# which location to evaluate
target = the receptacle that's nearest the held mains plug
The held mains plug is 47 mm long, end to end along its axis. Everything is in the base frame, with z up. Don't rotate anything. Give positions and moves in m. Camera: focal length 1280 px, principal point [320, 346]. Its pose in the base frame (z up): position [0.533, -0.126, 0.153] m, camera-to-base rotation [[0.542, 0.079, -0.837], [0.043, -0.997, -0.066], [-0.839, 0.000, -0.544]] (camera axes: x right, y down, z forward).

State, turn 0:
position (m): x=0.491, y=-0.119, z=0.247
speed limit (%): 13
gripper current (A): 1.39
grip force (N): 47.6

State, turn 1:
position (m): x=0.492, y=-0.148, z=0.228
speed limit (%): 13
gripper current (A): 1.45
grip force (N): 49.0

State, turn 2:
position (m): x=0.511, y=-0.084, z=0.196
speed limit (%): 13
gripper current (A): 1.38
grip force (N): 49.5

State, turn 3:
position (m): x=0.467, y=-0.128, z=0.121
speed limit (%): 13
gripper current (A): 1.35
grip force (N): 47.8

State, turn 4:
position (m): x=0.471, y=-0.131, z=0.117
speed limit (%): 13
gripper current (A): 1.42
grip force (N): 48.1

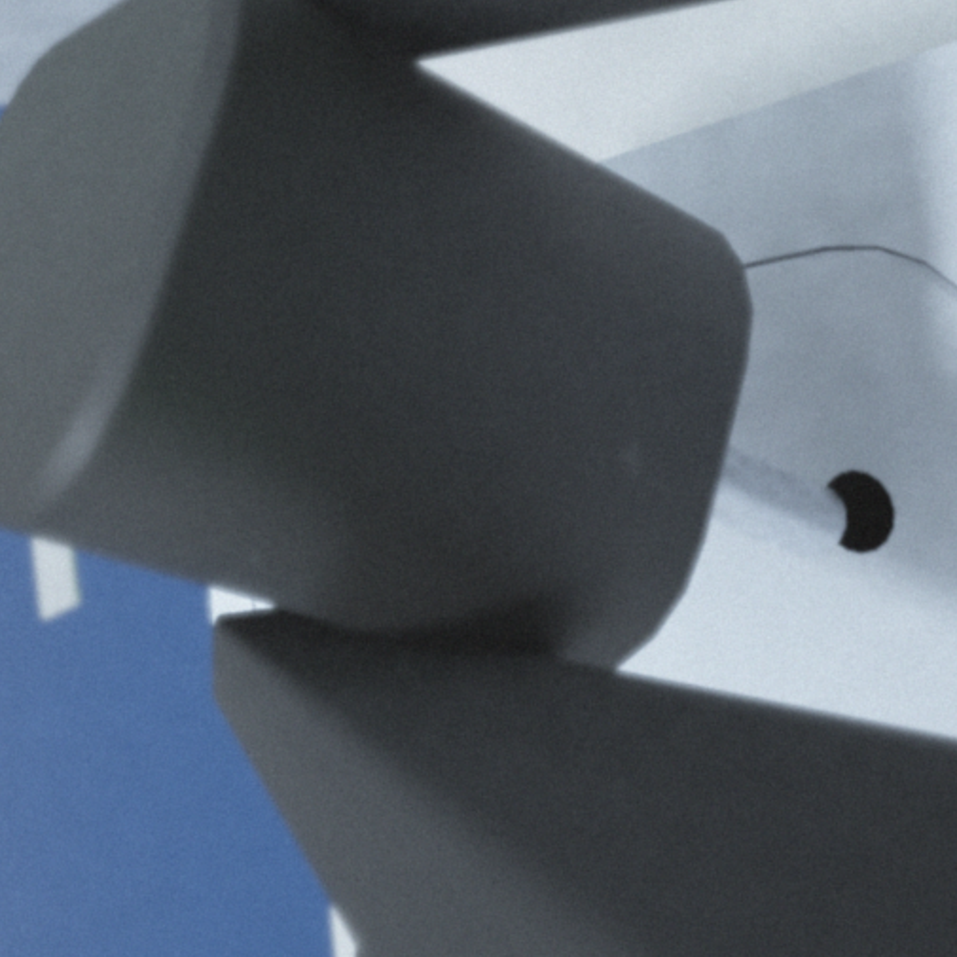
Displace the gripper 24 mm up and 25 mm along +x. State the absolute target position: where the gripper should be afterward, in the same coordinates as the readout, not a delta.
x=0.496, y=-0.131, z=0.141

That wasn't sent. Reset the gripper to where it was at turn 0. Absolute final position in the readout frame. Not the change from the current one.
x=0.491, y=-0.119, z=0.247

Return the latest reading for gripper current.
1.42 A
